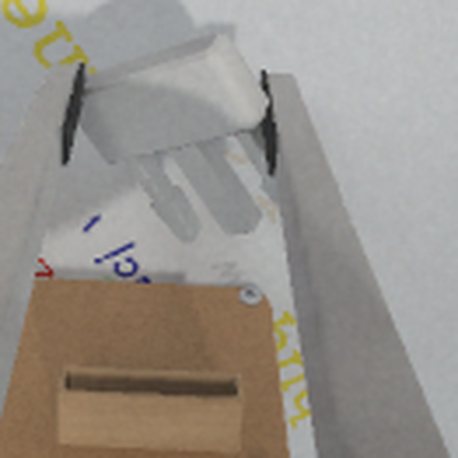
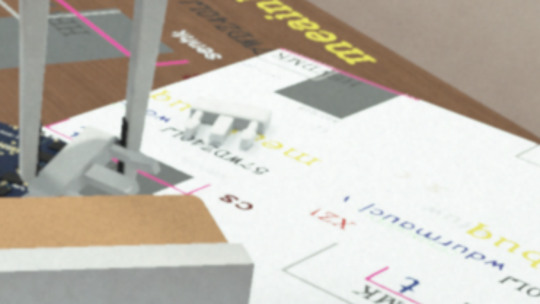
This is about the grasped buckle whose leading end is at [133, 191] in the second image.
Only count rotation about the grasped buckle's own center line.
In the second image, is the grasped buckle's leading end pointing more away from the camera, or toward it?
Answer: toward
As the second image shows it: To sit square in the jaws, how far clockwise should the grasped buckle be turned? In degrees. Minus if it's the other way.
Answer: 29
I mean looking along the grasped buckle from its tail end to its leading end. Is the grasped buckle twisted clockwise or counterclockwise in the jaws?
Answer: clockwise
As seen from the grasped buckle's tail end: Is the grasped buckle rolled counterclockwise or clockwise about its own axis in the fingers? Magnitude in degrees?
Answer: clockwise, 29°
